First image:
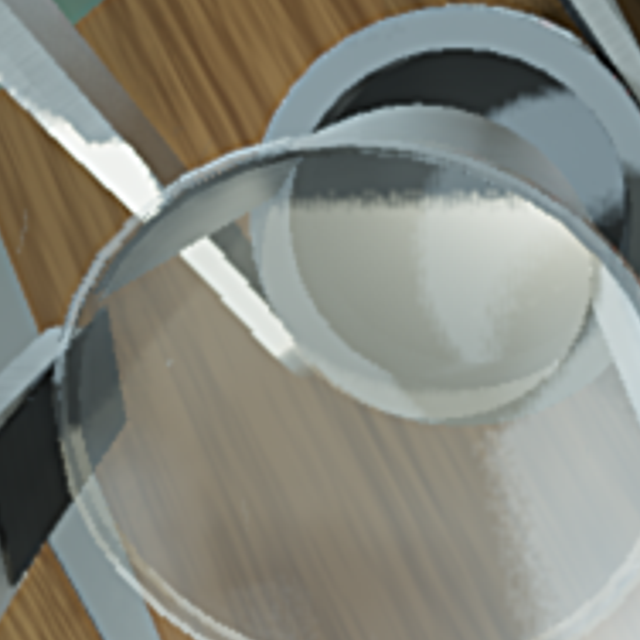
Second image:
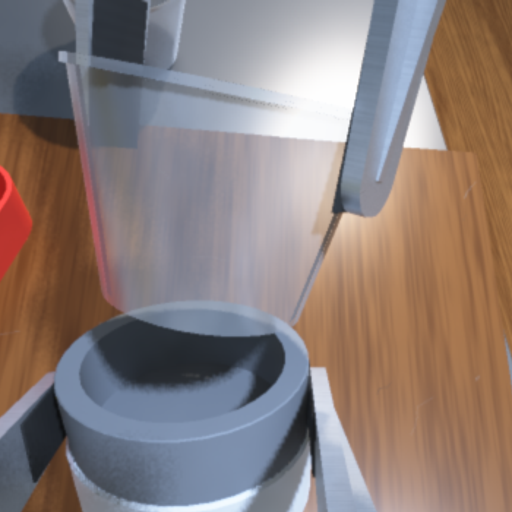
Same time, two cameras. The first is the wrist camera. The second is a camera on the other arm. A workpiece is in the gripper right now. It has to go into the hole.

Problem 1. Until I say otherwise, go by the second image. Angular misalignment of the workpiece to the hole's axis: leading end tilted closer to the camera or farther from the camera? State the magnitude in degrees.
closer, 8 deg
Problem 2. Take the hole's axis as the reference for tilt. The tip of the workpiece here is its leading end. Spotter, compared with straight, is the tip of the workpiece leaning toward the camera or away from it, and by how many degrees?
Toward the camera, 8°
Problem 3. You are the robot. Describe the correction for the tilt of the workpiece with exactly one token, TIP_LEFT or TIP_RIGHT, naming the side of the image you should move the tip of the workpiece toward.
TIP_RIGHT
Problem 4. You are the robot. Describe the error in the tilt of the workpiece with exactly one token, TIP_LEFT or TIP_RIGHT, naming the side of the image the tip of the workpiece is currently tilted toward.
TIP_LEFT
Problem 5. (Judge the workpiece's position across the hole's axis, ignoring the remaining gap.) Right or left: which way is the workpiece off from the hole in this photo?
It's off to the right.
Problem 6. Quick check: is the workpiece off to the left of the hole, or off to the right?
It's off to the right.
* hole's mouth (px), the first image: (461, 221)
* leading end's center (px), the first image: (427, 271)
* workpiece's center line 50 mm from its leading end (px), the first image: (378, 424)
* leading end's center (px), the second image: (204, 298)
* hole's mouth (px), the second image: (184, 357)
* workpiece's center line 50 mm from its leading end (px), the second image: (228, 107)
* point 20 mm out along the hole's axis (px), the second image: (177, 297)
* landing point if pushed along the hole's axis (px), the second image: (208, 353)
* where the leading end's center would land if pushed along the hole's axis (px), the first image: (437, 255)
